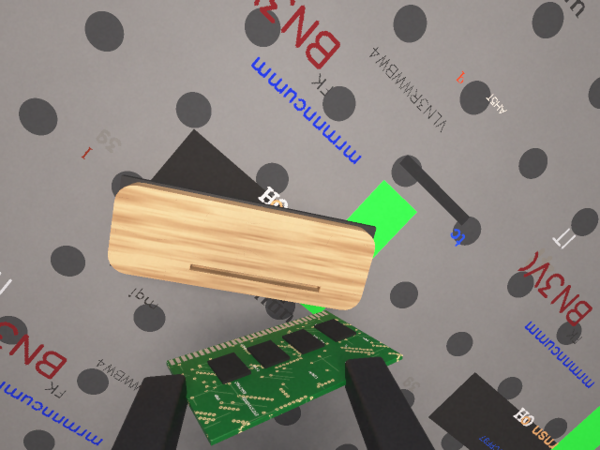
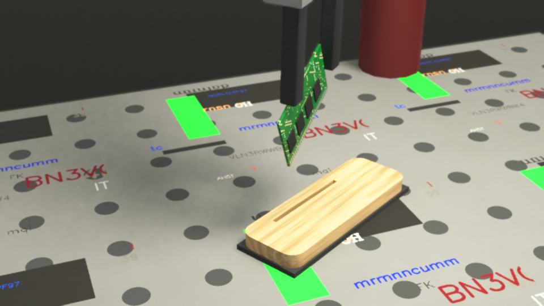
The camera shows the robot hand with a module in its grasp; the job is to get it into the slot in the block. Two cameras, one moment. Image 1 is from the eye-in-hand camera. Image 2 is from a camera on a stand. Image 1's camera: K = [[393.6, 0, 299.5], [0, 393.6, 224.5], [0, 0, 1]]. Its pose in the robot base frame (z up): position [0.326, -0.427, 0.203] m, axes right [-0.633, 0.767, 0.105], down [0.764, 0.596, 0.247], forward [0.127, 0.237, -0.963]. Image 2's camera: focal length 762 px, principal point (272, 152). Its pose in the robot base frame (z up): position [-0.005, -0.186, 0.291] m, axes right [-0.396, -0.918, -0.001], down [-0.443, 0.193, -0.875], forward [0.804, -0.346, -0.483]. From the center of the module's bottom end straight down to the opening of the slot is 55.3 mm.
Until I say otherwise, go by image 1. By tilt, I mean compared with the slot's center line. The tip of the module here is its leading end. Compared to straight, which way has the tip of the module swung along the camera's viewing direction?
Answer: Away from the camera
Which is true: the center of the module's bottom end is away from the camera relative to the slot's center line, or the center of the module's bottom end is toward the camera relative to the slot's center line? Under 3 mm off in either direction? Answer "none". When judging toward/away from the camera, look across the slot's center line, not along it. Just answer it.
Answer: none
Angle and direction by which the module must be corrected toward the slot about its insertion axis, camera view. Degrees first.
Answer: 14° clockwise
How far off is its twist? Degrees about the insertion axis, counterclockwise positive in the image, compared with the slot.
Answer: +14
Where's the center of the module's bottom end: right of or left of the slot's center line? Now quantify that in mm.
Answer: left, 0.5 mm
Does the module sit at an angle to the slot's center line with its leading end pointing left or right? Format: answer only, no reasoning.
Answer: left
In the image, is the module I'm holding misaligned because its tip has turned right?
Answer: No
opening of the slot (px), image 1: (256, 278)
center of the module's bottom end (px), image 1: (255, 334)
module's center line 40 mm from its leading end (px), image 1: (315, 388)
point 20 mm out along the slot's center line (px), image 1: (256, 295)
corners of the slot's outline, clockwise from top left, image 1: (190, 264), (320, 287), (318, 292), (189, 270)
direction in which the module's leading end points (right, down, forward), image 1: [-0.53, -0.16, 0.83]
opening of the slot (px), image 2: (306, 199)
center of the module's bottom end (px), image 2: (308, 126)
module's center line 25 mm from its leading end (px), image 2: (303, 101)
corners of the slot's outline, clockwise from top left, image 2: (272, 220), (333, 179), (336, 180), (276, 221)
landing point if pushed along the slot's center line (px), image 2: (306, 199)
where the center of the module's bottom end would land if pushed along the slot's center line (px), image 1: (255, 278)
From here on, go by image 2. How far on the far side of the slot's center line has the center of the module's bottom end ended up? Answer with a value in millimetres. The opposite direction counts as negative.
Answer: 0.4
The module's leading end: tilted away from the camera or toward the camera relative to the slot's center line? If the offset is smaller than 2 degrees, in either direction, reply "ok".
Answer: away
